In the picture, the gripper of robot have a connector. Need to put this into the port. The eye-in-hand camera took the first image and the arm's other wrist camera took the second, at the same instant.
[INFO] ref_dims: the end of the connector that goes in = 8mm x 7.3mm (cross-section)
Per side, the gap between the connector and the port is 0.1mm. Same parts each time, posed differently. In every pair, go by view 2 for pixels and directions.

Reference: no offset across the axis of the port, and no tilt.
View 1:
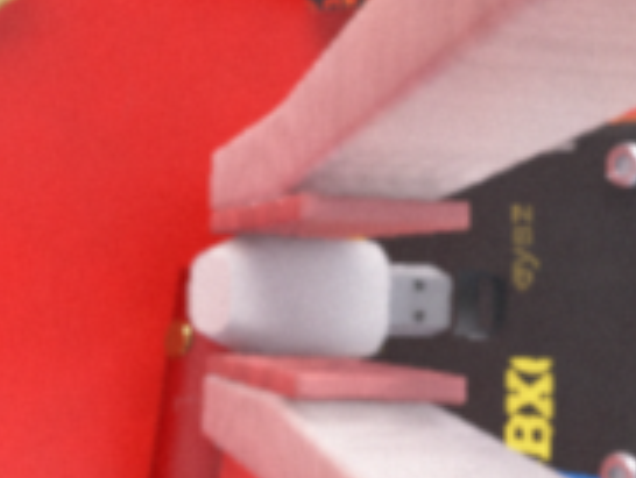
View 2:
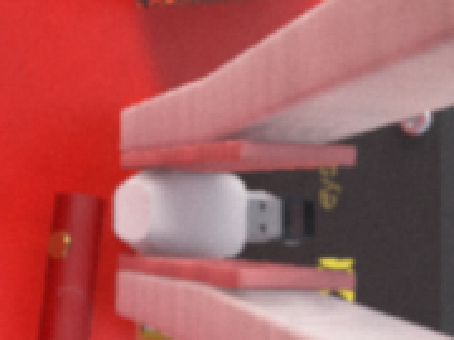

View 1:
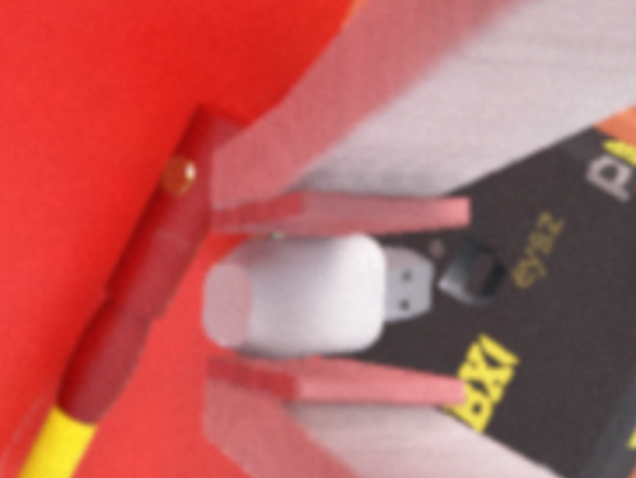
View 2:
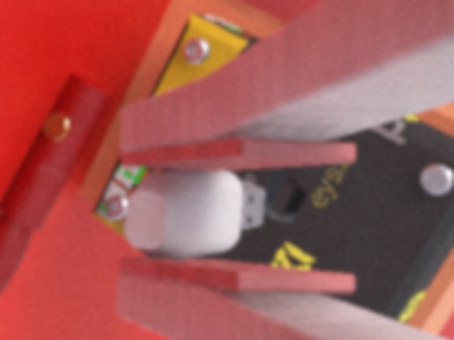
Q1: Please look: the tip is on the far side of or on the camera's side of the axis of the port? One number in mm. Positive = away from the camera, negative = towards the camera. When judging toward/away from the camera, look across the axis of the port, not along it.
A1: -0.1
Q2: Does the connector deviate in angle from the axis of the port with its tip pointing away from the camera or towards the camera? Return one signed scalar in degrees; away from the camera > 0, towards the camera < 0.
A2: 0
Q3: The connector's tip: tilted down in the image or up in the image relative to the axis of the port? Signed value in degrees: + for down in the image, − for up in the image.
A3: 0
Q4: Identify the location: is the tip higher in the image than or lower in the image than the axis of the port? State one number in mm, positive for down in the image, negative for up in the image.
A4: 0.1
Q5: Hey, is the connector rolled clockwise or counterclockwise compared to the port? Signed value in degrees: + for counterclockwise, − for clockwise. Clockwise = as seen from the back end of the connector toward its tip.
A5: 24
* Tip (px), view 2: (242, 204)
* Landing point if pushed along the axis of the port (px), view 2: (281, 198)

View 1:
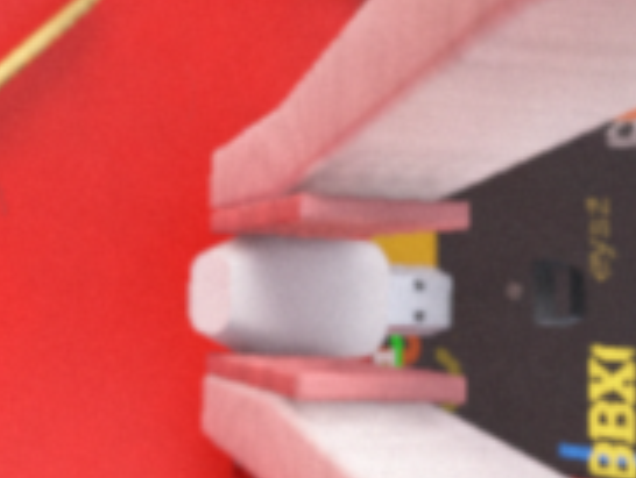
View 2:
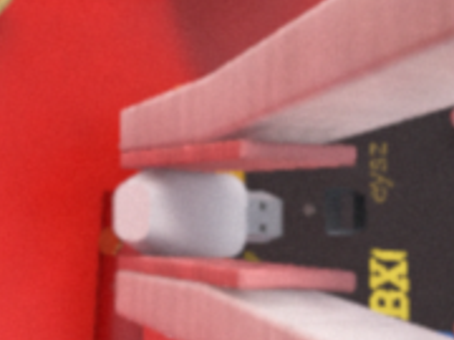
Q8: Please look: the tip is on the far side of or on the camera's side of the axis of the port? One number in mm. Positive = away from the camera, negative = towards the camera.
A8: 3.7
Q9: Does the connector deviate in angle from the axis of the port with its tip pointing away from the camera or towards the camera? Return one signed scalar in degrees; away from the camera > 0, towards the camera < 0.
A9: -1
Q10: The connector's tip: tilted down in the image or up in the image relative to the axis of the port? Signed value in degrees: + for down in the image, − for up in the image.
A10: 6
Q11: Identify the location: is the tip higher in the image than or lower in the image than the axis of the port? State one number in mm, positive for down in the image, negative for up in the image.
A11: -1.0
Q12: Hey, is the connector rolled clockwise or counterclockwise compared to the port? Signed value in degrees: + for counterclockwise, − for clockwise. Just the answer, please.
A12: 1
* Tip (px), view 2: (261, 217)
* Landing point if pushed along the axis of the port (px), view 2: (324, 208)

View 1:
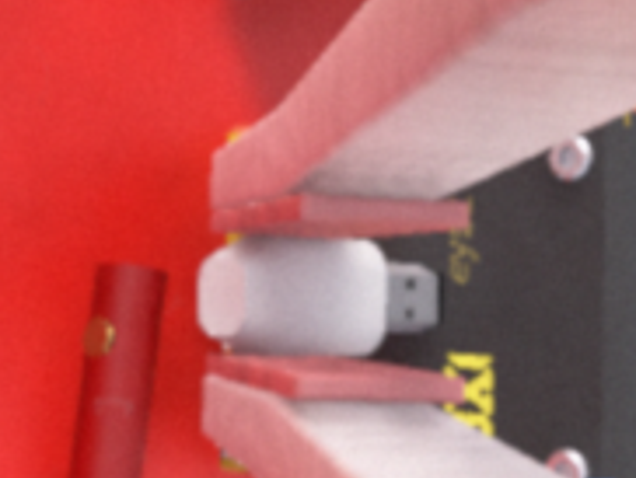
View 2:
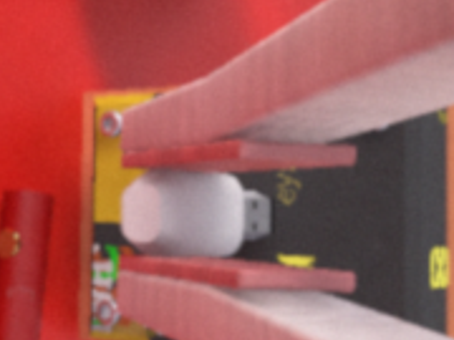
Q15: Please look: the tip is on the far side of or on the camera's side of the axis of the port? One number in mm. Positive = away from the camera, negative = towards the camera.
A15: 0.1
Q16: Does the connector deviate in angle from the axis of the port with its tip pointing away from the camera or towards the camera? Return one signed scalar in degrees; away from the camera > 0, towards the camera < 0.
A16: 0
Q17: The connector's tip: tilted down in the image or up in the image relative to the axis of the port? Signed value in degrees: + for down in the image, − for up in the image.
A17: 0
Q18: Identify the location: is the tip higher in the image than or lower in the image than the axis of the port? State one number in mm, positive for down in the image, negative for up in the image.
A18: 0.0
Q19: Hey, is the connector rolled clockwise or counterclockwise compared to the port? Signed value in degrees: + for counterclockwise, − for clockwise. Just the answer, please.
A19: 0
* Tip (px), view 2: (249, 215)
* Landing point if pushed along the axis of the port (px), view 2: (251, 215)

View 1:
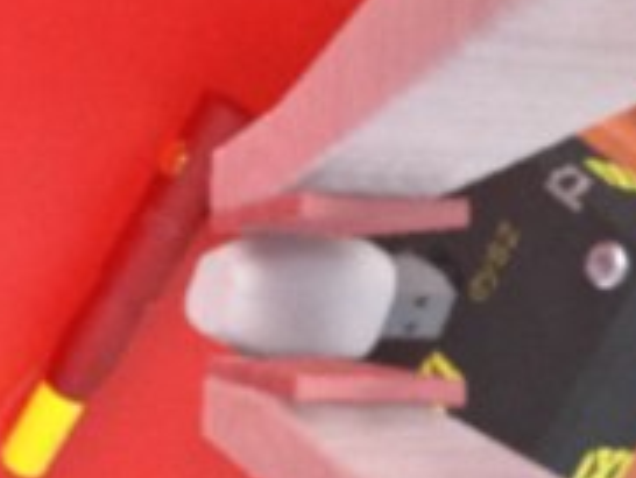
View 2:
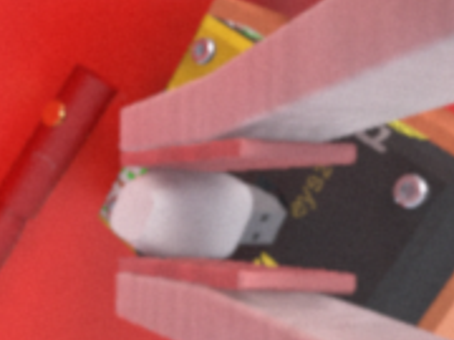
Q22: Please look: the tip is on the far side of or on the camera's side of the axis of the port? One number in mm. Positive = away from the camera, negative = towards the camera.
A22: -3.4
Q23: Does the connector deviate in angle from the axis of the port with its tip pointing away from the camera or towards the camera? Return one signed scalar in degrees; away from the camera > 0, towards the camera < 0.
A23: 5
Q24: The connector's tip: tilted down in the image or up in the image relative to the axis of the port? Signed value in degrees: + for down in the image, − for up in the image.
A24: -3
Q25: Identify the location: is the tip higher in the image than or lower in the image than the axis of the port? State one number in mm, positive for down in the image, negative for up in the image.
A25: 2.0
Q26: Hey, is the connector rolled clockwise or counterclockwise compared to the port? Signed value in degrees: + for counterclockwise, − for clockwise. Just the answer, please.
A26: 6
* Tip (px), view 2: (261, 217)
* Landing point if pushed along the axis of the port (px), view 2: (278, 219)

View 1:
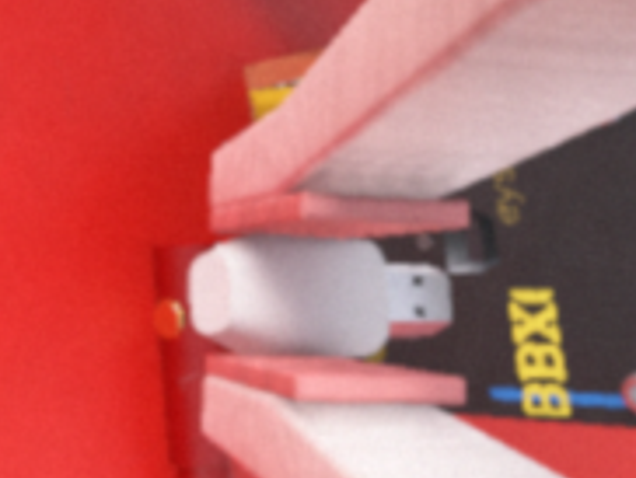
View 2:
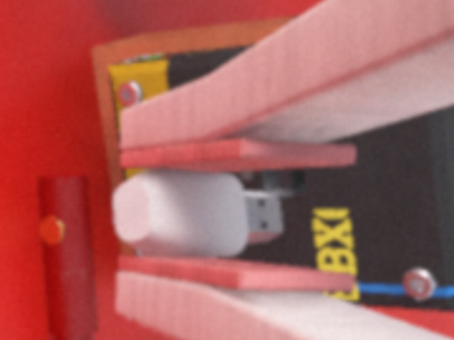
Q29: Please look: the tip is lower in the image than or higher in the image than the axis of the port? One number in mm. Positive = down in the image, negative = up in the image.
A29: 3.8
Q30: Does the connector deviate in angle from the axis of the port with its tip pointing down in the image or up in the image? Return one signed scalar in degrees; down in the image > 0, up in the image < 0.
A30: 14
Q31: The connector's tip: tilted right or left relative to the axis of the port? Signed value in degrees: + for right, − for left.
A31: 11
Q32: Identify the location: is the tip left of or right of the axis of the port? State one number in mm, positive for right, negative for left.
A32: 2.1
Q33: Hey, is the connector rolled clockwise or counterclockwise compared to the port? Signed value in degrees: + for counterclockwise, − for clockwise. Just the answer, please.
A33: 8
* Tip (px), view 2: (261, 217)
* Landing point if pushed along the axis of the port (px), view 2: (292, 197)
